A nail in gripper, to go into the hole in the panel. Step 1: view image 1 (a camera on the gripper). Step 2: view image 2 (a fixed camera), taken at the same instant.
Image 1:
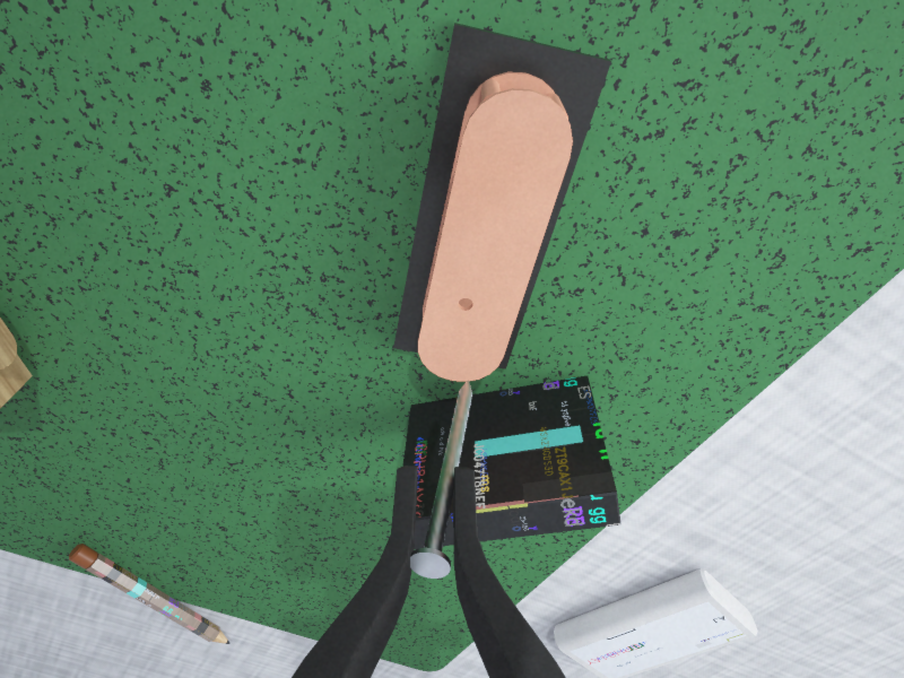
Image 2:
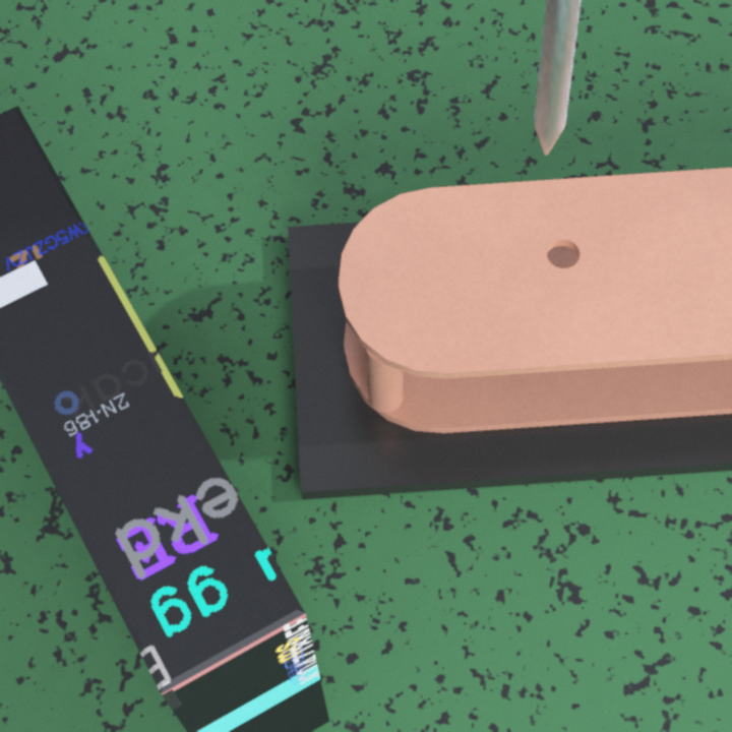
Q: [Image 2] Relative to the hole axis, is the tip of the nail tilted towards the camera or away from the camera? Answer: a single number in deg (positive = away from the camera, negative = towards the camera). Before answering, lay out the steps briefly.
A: If it were straight, the nail would be seen about 32° from end-on
It's seen about 39° from end-on
Its tail end leans 39 - 32 = 7° away from the camera, so its tip points towards the camera
Final answer: -7
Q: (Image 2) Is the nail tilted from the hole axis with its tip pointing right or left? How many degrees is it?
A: 2 degrees right
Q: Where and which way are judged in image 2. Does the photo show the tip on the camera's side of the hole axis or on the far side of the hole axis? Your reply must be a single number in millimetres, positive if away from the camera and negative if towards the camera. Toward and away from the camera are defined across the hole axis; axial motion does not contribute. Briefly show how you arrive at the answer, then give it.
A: Image 2: tip at (546, 153), hole at (563, 253)
Image 1: tip at (468, 380), hole at (465, 304)
Let g be the gap along the axis, d the offset away from image 2's camera, and s the offset to the right in image 2
s ≈ -4.3 mm
In image 2 it looks 11.2 mm out along the axis: 0.48 g + 0.88 d + 0.02 s = 11.2
In image 1 it looks 20.5 mm out along the axis: 0.53 g - 0.38 d - 0.75 s = 20.5
Solving: g = 30.0 mm, d = -3.6 mm
Final answer: -3.6
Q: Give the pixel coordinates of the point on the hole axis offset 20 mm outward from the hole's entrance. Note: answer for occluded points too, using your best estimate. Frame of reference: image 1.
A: (464, 342)
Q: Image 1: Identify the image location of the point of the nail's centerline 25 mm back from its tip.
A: (454, 446)
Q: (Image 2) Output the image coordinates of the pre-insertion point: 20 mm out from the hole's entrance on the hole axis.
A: (578, 176)
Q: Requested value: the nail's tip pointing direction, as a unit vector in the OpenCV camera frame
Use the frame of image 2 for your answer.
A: [0.03, 0.52, 0.85]
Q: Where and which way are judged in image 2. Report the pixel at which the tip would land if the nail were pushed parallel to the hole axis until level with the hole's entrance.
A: (527, 271)
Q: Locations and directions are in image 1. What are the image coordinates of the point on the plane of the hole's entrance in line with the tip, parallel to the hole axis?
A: (469, 319)
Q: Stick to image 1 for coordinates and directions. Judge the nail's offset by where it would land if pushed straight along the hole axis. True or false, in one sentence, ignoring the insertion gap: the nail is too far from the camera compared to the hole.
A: True, it is too far from the camera.
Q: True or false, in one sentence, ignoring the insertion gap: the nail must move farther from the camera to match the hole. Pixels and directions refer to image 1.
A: False, it must not move farther from the camera.
